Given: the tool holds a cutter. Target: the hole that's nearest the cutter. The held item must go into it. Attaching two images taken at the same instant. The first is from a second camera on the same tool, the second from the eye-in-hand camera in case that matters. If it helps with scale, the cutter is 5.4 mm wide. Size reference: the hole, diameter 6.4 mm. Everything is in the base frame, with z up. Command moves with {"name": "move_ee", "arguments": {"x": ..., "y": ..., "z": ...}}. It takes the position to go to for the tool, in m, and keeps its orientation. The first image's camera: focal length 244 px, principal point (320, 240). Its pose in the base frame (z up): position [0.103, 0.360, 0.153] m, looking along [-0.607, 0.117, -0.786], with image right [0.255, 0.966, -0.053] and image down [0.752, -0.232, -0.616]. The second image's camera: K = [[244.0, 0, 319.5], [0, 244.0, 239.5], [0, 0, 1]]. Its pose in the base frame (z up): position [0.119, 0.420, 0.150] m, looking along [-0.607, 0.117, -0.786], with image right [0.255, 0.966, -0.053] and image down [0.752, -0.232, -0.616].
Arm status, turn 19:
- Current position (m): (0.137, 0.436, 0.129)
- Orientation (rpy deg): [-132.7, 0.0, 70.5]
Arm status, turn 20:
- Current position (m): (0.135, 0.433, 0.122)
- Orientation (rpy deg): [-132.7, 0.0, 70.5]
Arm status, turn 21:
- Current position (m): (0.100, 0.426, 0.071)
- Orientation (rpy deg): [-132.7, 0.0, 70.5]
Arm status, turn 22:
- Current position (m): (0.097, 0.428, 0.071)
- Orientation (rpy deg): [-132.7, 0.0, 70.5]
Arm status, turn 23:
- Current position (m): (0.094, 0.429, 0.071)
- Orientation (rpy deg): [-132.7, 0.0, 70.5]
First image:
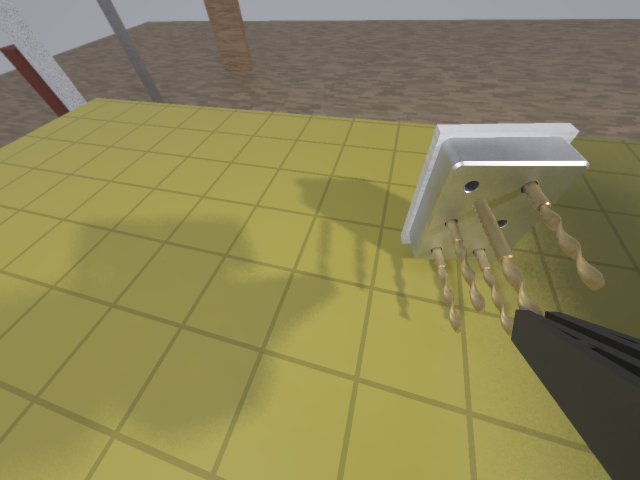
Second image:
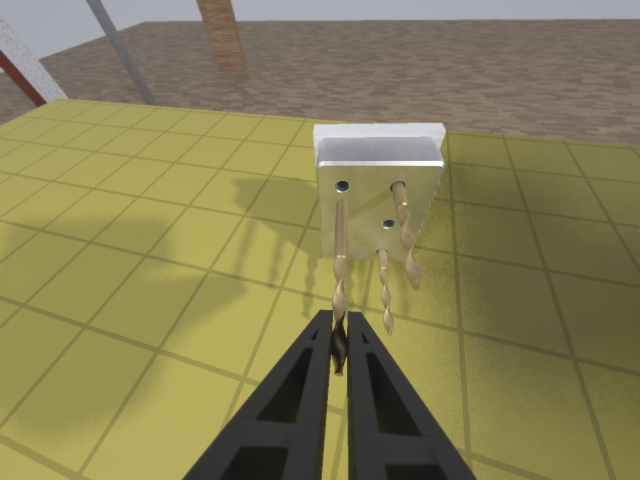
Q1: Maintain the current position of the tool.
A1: {"name": "move_ee", "arguments": {"x": 0.094, "y": 0.429, "z": 0.071}}
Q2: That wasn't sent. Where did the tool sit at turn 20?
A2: (0.135, 0.433, 0.122)
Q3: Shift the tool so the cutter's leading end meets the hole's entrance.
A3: {"name": "move_ee", "arguments": {"x": 0.084, "y": 0.433, "z": 0.071}}
